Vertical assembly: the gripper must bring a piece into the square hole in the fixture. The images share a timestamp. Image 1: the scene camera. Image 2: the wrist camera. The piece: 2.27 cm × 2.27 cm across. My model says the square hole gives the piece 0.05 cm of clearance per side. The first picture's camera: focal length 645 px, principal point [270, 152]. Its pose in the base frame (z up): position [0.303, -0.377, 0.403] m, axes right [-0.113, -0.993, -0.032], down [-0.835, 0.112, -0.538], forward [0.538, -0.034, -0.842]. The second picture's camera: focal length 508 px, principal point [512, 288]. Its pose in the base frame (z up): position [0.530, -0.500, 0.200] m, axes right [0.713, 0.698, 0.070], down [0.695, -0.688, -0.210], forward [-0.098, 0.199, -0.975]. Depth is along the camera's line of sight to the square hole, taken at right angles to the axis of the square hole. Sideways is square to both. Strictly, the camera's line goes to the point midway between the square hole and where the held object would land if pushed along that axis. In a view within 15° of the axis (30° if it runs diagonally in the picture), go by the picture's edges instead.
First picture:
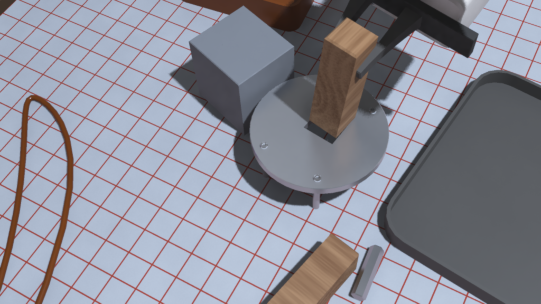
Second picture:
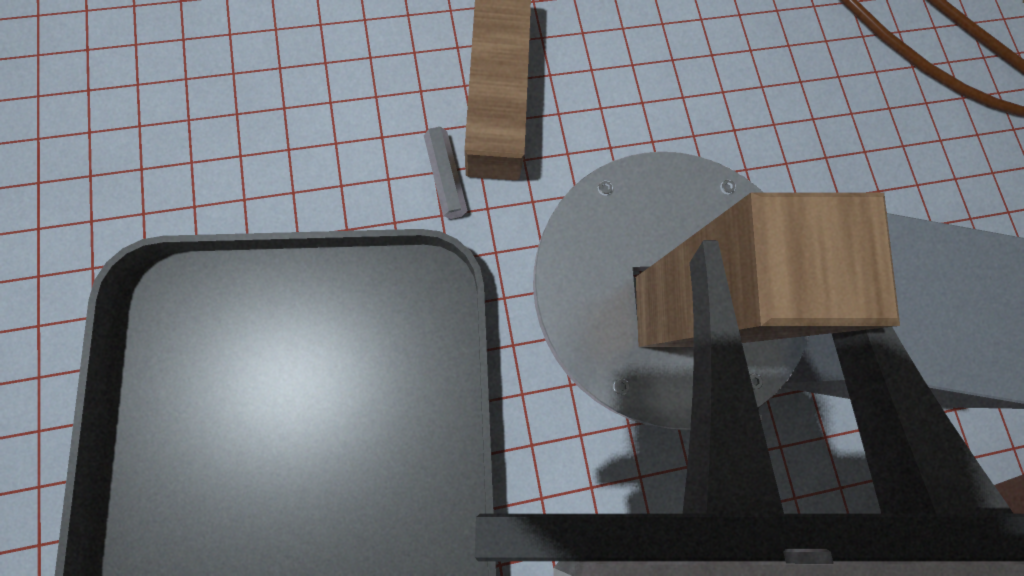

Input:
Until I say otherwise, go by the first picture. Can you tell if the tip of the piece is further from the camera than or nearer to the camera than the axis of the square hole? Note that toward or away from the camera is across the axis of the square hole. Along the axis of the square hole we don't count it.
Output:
further
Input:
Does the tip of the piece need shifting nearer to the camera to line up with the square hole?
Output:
yes
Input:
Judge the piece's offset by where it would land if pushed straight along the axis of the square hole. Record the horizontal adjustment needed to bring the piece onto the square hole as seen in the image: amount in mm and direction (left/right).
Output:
3 mm left
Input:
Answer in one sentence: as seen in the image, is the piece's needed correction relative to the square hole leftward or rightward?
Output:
Its needed correction is leftward.
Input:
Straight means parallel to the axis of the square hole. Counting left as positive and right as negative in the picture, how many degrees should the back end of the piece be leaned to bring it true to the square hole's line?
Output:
5°
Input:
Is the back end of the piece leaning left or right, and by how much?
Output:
Right, 5°
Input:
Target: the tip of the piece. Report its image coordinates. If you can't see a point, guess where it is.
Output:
[331, 119]
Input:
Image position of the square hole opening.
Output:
[327, 124]
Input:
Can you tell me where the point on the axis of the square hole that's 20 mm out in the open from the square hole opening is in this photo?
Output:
[328, 106]
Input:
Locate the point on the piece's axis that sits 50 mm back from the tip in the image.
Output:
[342, 73]
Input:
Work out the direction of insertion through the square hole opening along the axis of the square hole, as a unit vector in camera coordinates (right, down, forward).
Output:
[0.03, 0.54, 0.84]
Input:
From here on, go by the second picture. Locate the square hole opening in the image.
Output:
[670, 300]
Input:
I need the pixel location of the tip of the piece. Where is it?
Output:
[670, 311]
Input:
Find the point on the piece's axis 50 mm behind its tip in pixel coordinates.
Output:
[738, 288]
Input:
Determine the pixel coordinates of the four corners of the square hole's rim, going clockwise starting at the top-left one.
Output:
[632, 266], [700, 265], [709, 335], [638, 337]
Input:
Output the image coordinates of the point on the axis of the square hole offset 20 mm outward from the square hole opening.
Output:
[696, 288]
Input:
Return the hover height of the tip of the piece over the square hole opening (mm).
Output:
1 mm
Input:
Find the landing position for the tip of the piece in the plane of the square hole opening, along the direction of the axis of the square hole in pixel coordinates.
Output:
[669, 312]
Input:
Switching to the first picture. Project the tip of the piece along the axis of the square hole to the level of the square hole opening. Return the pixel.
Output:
[331, 120]
